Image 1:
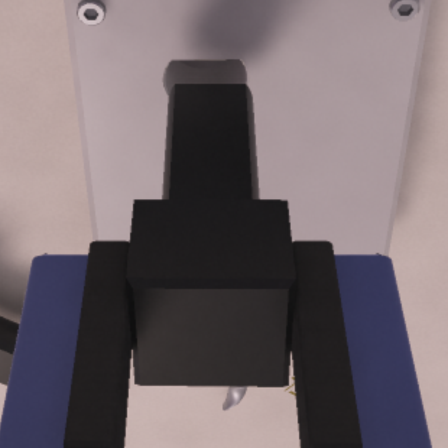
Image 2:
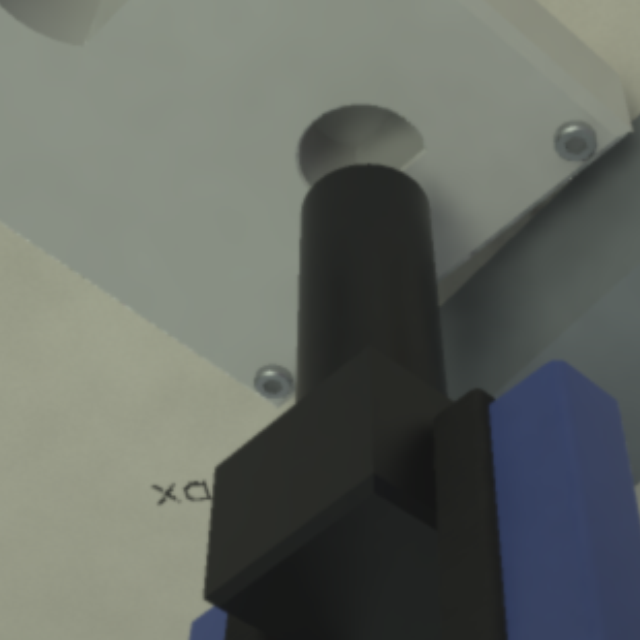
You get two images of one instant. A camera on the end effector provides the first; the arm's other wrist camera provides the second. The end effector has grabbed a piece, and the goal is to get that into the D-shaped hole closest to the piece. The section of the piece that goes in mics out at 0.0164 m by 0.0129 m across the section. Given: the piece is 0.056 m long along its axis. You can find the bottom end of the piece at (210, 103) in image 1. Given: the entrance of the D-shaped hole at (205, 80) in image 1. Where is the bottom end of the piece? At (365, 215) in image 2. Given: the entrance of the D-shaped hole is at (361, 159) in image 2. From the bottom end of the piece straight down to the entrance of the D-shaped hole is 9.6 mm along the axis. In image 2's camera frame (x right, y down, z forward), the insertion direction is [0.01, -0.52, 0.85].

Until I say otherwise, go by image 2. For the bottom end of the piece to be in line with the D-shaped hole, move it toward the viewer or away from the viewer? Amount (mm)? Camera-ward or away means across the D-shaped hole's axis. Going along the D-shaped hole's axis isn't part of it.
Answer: 1.8 mm toward

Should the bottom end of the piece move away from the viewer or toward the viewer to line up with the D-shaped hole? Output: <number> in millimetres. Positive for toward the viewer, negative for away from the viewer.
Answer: +1.8

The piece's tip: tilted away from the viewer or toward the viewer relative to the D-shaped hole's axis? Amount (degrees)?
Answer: 1° toward

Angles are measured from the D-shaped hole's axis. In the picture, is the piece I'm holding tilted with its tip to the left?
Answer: Yes

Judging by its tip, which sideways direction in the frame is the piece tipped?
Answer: Left
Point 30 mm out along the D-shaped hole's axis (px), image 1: (207, 185)
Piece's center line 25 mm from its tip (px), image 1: (210, 191)
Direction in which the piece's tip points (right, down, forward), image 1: [0.03, -0.56, 0.83]
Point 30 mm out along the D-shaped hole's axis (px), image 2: (355, 314)
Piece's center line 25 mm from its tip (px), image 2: (370, 359)
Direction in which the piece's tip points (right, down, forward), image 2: [-0.04, -0.54, 0.84]
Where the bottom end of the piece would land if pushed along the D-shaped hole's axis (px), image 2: (367, 170)
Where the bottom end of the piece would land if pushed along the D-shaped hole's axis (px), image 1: (209, 73)

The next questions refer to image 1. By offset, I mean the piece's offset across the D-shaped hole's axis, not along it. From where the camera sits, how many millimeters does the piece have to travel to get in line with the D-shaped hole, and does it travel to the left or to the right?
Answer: 0.8 mm, to the left

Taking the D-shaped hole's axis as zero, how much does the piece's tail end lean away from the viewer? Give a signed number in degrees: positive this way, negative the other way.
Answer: -3

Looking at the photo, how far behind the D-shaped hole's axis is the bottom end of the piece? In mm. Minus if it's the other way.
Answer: -1.8

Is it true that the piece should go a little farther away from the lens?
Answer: Yes

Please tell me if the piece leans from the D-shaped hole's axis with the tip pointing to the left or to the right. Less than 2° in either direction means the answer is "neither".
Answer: neither

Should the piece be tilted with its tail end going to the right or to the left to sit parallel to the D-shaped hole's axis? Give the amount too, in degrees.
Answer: 1° right
